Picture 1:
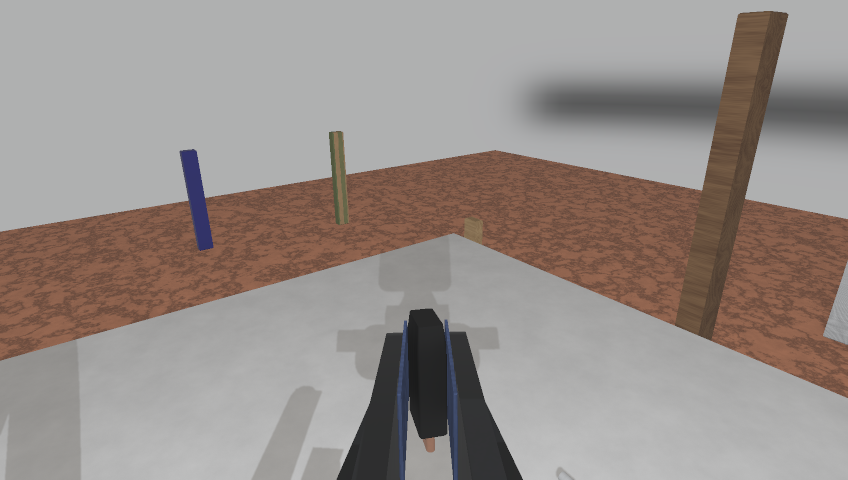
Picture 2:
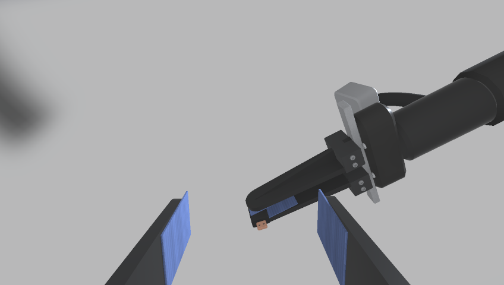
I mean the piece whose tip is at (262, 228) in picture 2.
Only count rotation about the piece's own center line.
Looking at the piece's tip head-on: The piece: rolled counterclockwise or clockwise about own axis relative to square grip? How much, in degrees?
clockwise, 13 deg
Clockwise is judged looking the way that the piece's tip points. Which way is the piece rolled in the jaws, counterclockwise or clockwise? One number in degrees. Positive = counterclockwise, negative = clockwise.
13
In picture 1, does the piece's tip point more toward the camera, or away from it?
away
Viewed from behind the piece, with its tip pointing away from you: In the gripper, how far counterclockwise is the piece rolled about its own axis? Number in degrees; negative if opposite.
13
